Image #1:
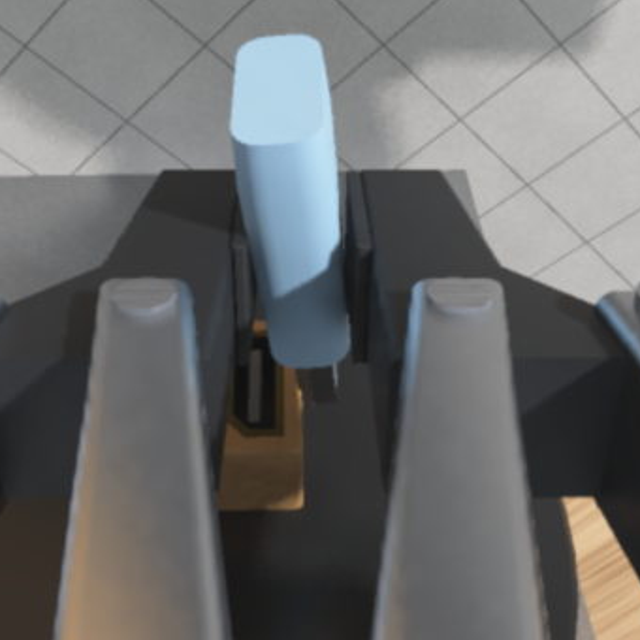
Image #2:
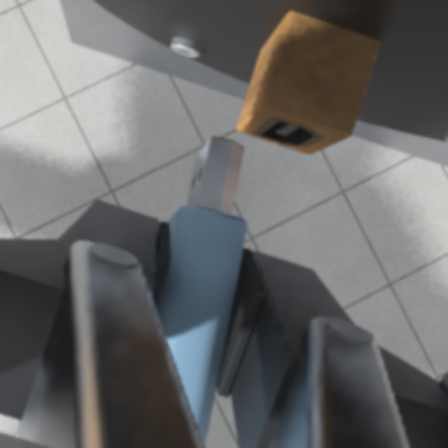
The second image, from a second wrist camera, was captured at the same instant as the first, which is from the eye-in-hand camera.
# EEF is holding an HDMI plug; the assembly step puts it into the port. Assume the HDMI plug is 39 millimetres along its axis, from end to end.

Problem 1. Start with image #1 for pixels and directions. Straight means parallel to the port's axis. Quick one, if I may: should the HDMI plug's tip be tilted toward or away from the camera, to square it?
Toward
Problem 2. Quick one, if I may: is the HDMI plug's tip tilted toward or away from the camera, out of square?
Away
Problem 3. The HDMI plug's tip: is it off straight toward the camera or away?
Away, by 5°.
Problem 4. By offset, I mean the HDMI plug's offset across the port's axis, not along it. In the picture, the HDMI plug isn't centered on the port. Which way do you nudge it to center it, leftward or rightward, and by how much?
Leftward, 8 mm
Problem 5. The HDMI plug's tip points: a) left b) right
b
